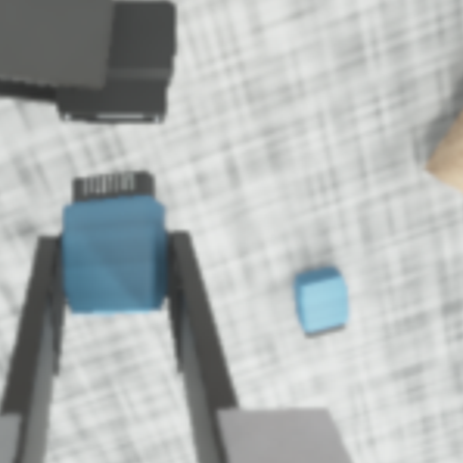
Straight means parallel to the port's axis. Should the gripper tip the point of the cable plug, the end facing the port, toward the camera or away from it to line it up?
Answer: Toward the camera
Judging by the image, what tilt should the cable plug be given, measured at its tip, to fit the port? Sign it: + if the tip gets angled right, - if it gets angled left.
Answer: 2°
